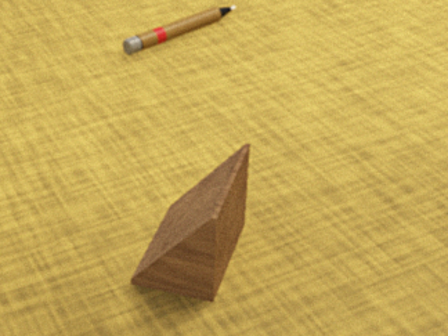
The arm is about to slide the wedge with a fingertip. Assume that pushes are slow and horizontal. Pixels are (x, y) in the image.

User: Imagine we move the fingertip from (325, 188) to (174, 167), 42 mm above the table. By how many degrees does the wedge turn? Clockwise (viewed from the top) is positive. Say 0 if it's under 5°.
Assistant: -51
